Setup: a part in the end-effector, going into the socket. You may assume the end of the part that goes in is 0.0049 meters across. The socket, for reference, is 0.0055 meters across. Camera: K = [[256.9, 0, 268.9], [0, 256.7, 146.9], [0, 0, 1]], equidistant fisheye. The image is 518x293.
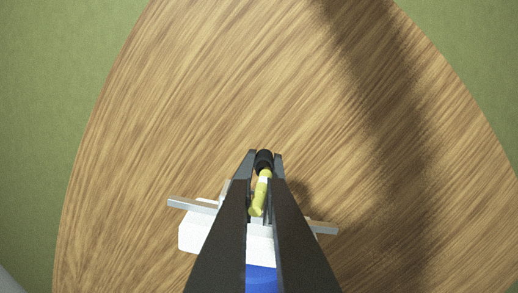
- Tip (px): [267, 170]
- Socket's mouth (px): [262, 171]
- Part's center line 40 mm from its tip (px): [256, 206]
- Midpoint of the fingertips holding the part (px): [258, 190]
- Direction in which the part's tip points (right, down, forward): [0.12, -0.34, 0.93]
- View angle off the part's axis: 26 deg
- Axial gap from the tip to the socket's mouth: 0.4 mm
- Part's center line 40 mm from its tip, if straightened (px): [264, 206]
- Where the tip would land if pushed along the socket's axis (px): [267, 170]

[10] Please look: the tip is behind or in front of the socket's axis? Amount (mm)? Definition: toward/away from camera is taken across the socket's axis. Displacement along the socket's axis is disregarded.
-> In front, 1.2 mm

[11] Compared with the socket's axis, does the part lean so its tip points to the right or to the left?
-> Right
